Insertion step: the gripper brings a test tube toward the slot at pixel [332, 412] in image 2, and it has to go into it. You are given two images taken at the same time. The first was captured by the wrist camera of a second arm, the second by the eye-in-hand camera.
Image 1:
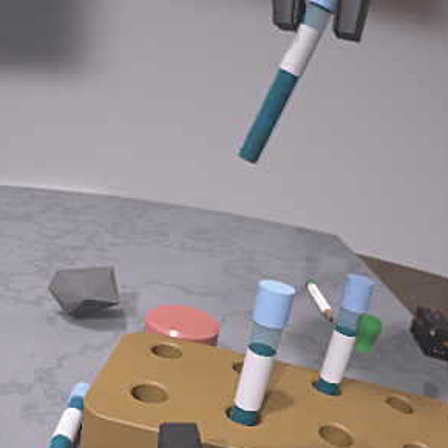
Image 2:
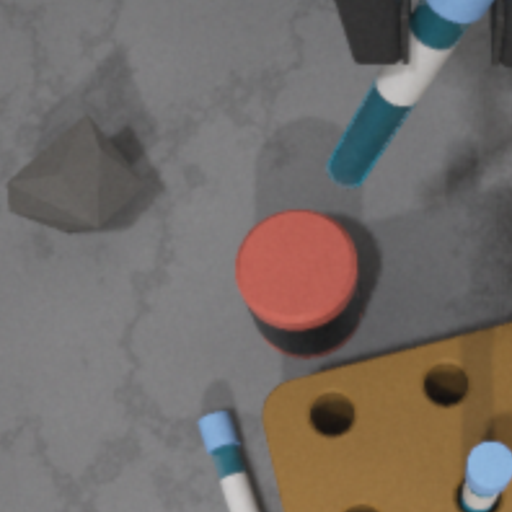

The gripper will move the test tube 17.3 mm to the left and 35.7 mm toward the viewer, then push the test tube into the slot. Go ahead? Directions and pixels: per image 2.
No. Tilt the test tube's top 17° to the left and 7° away from the viewer, pivoting on its lower end. Then make that move, and push it straight in.
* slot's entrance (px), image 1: [167, 349]
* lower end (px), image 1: [247, 159]
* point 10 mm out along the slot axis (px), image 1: [170, 329]
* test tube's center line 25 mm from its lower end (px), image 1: [271, 110]
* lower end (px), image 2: [345, 171]
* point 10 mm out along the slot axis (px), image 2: [329, 404]
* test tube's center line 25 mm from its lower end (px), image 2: [374, 125]
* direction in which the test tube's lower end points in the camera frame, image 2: [-0.28, 0.31, 0.91]
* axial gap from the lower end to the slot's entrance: 83.0 mm
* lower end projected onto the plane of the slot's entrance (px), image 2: [363, 293]
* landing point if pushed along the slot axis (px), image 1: [216, 327]
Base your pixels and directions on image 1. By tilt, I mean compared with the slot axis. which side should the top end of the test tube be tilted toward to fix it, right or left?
left
